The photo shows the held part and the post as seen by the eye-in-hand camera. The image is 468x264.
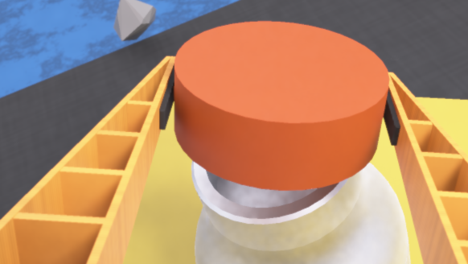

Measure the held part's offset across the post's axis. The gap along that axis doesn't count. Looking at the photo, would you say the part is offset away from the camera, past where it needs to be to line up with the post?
No
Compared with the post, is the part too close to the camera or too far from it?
Too close
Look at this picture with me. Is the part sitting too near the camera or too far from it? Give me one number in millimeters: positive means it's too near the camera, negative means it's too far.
+4.0 mm
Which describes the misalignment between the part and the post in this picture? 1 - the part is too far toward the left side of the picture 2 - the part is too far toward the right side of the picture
2
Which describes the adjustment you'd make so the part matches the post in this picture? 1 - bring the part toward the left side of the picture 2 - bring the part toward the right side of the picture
1
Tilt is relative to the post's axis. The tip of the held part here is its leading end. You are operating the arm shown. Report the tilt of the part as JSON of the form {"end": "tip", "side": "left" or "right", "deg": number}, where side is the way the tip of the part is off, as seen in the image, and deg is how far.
{"end": "tip", "side": "left", "deg": 18}
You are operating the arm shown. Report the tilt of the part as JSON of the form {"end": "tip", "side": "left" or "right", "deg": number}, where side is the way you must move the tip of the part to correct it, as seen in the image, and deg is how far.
{"end": "tip", "side": "right", "deg": 18}
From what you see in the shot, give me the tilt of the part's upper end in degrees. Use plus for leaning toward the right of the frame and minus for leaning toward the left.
18°
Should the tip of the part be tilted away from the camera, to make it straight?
Yes
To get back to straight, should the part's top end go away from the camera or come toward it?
Toward
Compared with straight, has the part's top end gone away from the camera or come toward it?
Away
